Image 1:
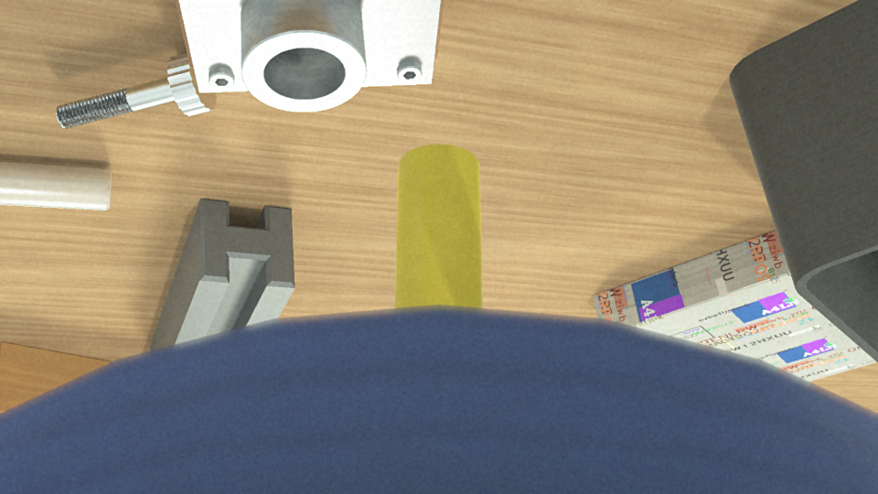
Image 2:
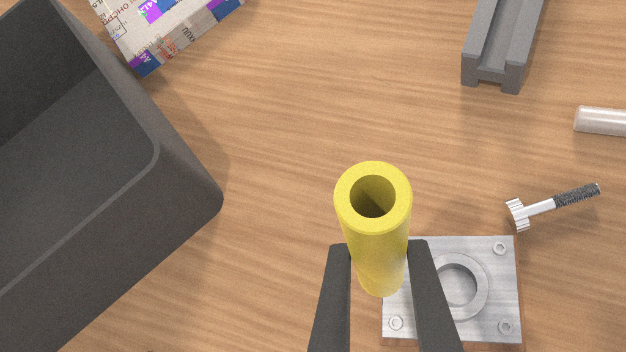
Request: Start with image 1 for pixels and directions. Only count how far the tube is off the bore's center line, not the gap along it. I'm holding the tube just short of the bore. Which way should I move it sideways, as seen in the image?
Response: Left.
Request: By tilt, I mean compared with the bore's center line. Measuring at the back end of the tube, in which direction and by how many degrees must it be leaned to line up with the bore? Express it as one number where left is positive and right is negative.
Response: -6°
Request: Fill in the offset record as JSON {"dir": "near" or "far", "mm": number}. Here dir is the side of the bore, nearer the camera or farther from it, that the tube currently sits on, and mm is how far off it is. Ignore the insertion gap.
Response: {"dir": "far", "mm": 1.1}
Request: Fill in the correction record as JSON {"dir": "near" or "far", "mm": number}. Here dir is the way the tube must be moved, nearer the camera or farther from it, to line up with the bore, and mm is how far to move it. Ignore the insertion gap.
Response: {"dir": "near", "mm": 1.1}
